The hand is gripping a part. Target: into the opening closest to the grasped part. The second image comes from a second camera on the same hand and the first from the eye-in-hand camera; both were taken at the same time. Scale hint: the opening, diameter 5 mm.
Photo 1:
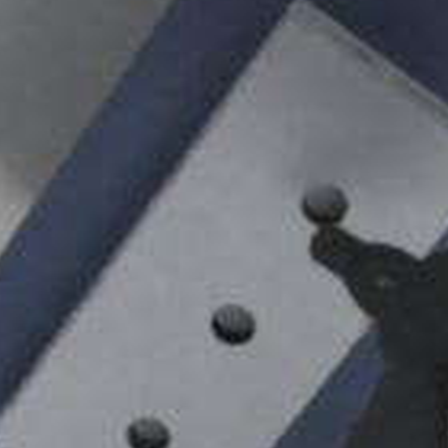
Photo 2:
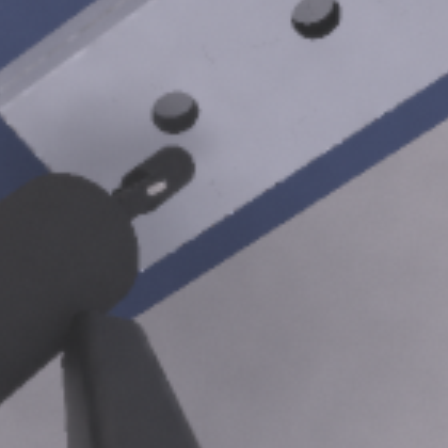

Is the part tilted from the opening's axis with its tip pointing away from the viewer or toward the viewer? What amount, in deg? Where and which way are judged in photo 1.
9 deg away

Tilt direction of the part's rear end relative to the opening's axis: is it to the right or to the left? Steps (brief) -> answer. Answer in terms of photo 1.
Tip at (327, 244)
20 mm back along its center line: (431, 311)
If it were straight, that would be at (309, 327)
The difference has a component of 116.2 px to the right
At about 11.16 px/mm, that's 116.2 / 11.16 = 10.4 mm
Its rear end leans asin(10.4 / 20) = 31° that way, so its tip points to the left
=> right
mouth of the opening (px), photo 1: (324, 205)
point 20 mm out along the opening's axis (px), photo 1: (306, 279)
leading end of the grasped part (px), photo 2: (175, 165)
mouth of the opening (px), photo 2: (175, 113)
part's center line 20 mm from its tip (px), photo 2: (81, 236)
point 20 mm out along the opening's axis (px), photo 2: (199, 214)
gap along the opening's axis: 11.2 mm
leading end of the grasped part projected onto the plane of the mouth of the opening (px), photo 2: (163, 111)
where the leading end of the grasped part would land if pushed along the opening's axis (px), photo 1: (336, 204)

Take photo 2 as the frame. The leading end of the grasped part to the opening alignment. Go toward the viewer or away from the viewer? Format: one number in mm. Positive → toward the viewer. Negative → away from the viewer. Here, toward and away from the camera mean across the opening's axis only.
-0.5
